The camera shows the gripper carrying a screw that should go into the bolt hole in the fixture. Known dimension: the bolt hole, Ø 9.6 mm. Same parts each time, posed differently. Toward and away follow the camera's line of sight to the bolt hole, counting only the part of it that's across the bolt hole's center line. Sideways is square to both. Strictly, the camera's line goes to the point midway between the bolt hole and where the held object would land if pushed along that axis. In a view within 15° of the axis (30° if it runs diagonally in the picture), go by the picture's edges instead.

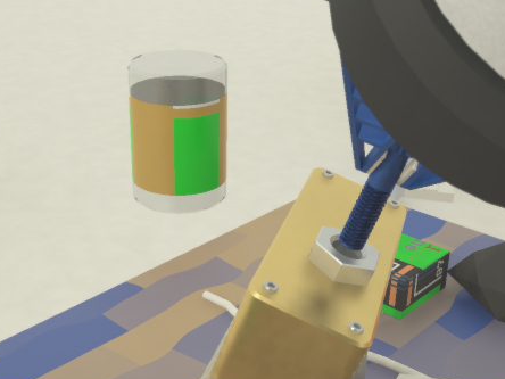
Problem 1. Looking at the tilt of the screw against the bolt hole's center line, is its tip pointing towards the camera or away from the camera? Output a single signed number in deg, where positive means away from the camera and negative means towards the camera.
0

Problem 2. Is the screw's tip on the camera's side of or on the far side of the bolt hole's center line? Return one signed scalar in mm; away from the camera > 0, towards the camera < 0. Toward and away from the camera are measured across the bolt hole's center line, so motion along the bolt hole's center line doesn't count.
0.0

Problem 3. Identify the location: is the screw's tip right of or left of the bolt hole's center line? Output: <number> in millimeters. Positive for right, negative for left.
0.0
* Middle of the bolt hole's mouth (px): (348, 246)
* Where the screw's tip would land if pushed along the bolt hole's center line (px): (348, 246)
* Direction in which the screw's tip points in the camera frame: [-0.32, 0.80, 0.50]

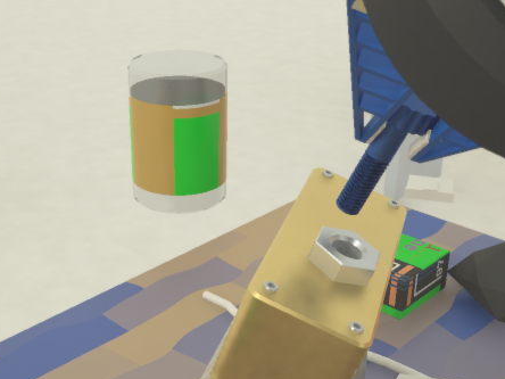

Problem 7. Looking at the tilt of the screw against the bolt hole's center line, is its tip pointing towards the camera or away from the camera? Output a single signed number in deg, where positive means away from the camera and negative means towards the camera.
6

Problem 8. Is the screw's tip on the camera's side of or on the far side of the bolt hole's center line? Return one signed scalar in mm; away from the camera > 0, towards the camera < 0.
10.1

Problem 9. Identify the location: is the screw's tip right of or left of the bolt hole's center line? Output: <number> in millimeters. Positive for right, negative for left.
-5.6
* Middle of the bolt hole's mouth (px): (348, 246)
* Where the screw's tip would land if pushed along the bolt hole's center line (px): (338, 224)
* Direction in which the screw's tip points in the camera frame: [-0.36, 0.72, 0.59]

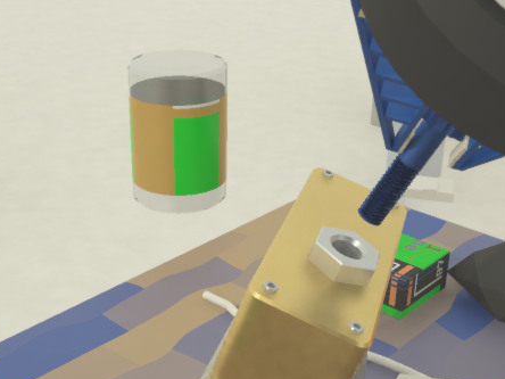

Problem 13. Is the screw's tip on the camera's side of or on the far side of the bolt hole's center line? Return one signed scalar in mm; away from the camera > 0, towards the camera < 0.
2.4

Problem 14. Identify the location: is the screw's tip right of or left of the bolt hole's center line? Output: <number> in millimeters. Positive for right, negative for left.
1.3
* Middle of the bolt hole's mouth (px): (348, 246)
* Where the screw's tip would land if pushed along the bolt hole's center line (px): (354, 245)
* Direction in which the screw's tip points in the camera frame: [-0.47, 0.74, 0.48]

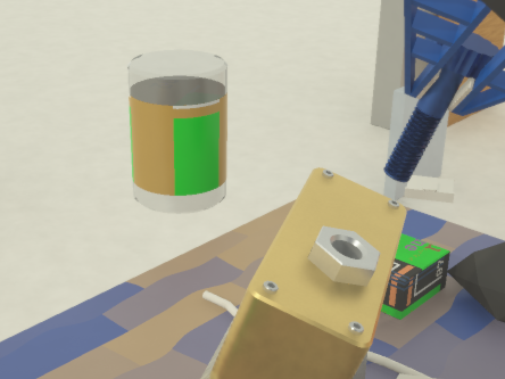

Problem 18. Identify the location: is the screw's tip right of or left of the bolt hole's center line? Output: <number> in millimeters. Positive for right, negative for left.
2.8
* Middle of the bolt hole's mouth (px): (348, 246)
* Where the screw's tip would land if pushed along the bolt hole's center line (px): (357, 250)
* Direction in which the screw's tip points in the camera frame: [-0.33, 0.80, 0.50]

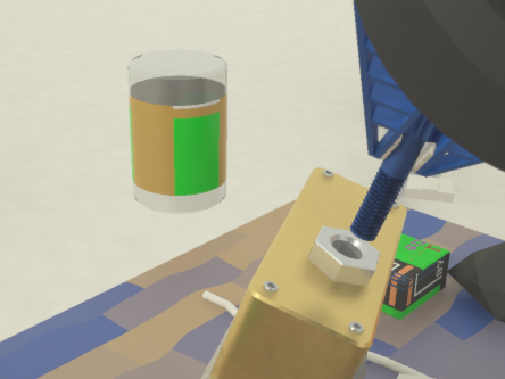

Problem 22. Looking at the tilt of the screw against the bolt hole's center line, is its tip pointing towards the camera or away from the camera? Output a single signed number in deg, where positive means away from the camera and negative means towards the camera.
0

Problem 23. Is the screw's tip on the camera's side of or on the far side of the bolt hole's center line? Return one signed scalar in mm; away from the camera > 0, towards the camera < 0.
-8.3
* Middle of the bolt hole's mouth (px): (348, 246)
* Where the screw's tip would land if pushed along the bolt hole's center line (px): (348, 262)
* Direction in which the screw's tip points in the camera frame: [-0.32, 0.80, 0.50]

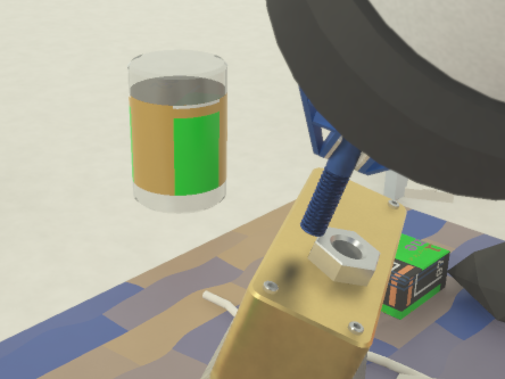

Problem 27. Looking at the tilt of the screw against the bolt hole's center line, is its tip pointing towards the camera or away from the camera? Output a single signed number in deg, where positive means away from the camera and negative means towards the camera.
0

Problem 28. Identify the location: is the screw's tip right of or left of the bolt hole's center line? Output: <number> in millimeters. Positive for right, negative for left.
-11.7
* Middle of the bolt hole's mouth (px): (348, 246)
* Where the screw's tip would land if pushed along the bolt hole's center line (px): (311, 230)
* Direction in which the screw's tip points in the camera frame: [-0.31, 0.81, 0.49]

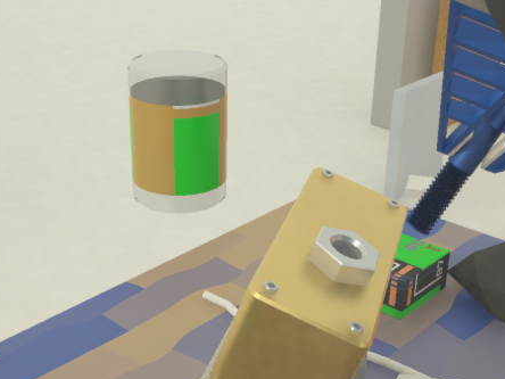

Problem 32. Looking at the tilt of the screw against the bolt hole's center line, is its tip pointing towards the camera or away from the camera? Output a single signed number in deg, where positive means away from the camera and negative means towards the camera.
-12

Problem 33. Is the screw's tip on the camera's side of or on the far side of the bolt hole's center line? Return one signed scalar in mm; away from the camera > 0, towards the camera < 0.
-0.9

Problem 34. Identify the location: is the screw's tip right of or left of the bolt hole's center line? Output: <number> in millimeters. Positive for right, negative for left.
14.3
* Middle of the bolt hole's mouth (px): (348, 246)
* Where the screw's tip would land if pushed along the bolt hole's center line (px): (392, 271)
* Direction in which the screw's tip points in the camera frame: [-0.49, 0.80, 0.34]

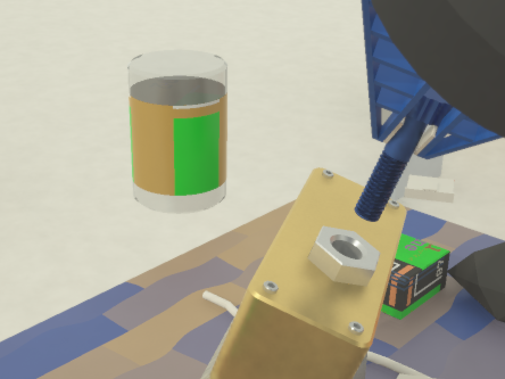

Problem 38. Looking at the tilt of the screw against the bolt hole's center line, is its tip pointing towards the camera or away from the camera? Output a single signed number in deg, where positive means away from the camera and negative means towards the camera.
0

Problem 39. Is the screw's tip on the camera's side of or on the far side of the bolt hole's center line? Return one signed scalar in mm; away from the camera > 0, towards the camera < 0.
2.4

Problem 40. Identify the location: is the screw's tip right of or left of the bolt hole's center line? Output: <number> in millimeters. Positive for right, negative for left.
0.3
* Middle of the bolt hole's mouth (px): (348, 246)
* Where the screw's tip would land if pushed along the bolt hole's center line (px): (351, 243)
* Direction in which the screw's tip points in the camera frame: [-0.33, 0.80, 0.50]
